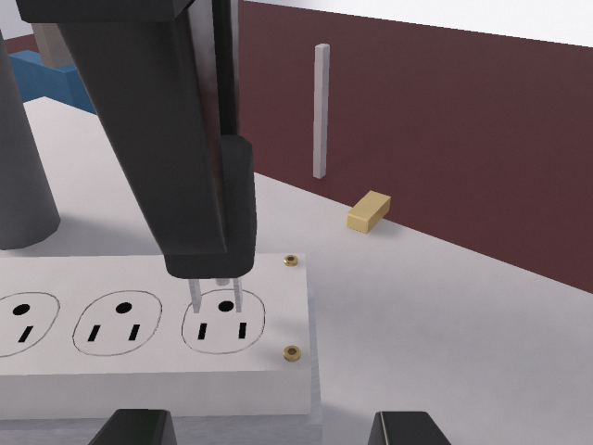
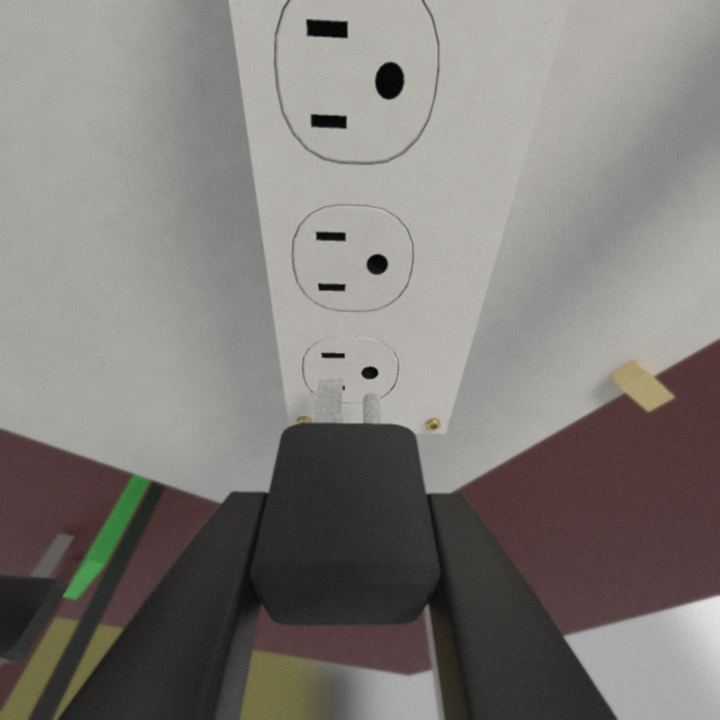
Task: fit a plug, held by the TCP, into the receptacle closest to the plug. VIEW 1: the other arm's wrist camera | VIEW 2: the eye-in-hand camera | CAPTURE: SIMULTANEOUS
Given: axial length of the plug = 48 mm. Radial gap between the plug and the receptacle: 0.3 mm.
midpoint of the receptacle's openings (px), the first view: [224, 319]
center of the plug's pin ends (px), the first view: [220, 294]
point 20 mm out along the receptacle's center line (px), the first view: [218, 272]
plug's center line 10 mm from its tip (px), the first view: [217, 270]
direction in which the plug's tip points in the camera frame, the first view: [0.01, 0.83, 0.56]
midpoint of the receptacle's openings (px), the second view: [350, 372]
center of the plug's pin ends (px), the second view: [349, 397]
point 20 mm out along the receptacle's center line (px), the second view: [349, 423]
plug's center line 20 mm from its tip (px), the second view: [348, 459]
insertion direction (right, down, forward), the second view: [-0.01, -0.61, 0.79]
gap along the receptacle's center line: 10.7 mm
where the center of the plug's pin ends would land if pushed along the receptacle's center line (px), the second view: [350, 372]
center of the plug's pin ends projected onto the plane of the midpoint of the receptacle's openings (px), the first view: [224, 319]
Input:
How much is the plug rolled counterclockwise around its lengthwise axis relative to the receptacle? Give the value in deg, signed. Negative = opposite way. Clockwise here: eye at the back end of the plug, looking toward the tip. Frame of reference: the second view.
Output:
0
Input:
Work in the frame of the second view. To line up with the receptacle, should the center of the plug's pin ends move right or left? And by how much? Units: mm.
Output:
0.0 mm
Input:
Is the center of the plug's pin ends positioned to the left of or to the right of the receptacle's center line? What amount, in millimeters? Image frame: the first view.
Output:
0.1 mm left
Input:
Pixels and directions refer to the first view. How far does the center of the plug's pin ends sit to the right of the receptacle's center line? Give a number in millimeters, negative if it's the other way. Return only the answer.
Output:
-0.1
